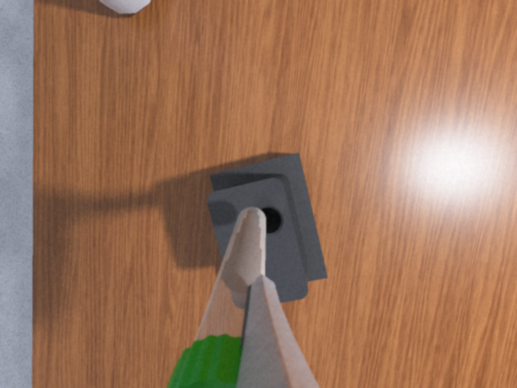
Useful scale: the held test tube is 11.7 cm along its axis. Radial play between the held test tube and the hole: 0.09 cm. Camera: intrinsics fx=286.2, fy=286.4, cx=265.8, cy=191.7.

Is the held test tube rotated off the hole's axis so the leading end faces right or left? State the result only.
Left
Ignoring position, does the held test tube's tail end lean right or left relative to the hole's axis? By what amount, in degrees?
Right, 7 degrees
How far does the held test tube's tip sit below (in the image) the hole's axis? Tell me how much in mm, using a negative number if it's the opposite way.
-5.7
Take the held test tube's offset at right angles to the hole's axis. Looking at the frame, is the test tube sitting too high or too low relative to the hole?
Too high
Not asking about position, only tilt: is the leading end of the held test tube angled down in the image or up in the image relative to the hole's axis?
Up
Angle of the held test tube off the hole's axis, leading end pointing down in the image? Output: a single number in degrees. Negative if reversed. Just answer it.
-5
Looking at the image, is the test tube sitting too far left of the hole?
Yes
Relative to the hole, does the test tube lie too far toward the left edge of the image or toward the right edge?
It lies too far toward the left edge.
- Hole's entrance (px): (267, 221)
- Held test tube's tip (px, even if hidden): (251, 220)
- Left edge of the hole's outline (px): (254, 220)
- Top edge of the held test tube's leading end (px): (251, 207)
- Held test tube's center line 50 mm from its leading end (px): (245, 257)
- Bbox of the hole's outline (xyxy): [254, 207, 281, 234]
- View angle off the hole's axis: 14 degrees
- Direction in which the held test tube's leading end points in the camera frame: [0.00, -0.20, 0.98]
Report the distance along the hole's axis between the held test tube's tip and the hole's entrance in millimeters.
Unclear when looking along the axis: probably 19 to 38 mm. A look from the side would settle it.
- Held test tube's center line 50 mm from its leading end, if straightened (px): (228, 246)
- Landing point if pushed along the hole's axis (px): (258, 212)
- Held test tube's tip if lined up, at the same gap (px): (262, 230)
